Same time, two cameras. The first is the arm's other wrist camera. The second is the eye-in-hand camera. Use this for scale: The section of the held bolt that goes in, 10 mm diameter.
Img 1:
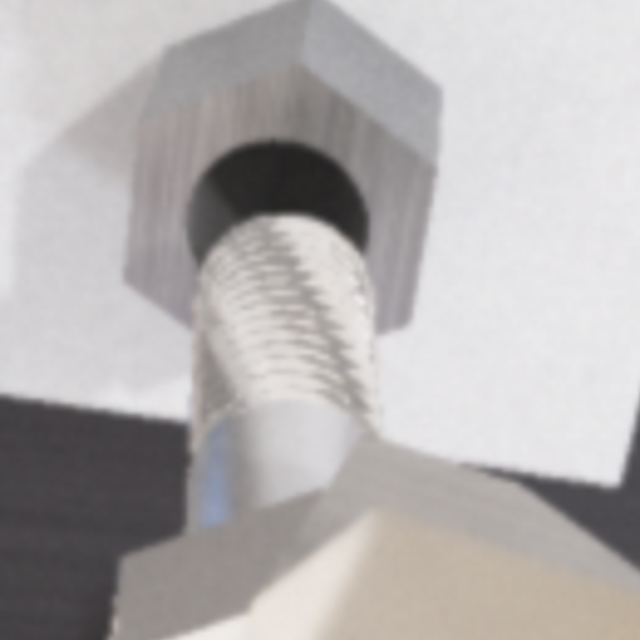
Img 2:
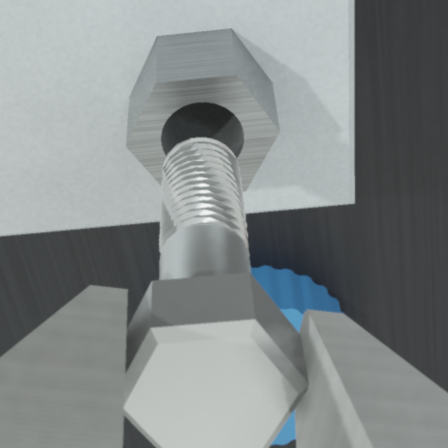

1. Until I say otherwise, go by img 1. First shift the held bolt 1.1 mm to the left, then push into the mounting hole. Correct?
Not yet. Tilt the held bolt's tail end 5° to the left, pivoting on its tip. Then make that move, and slide it straight in.

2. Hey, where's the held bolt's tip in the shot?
[283, 292]

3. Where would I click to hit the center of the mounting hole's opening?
[277, 226]

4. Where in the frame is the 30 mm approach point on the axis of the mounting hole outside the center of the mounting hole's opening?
[225, 472]

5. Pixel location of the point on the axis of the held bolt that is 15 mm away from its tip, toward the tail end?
[286, 423]

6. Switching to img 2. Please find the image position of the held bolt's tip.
[200, 171]

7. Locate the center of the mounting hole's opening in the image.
[202, 139]

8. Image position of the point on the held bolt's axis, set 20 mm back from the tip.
[204, 256]

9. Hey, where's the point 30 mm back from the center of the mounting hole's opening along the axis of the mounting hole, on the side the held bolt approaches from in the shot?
[208, 280]

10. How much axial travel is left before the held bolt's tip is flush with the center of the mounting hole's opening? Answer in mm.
9.5 mm

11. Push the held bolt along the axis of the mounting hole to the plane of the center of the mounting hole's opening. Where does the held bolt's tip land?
[199, 132]

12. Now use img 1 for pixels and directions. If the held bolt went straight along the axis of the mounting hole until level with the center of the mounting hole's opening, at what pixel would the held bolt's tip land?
[295, 224]
